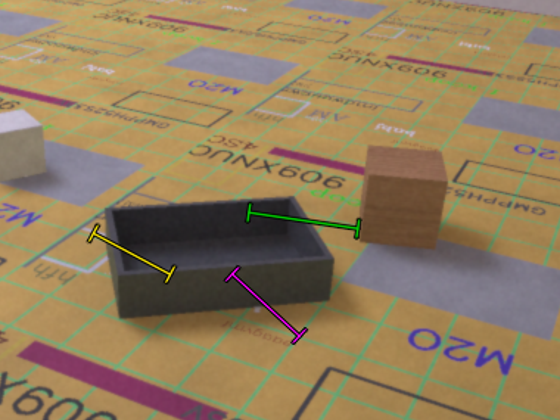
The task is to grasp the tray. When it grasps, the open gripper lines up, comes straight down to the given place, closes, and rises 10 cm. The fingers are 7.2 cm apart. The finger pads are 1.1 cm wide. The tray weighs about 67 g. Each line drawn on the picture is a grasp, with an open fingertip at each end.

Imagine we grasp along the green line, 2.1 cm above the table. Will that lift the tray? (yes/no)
no
